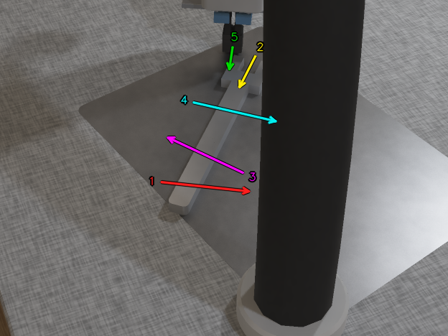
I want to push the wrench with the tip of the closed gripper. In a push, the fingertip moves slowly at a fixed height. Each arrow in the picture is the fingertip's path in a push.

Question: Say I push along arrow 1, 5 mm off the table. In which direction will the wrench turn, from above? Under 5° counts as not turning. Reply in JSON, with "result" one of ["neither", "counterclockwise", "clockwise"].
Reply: {"result": "counterclockwise"}
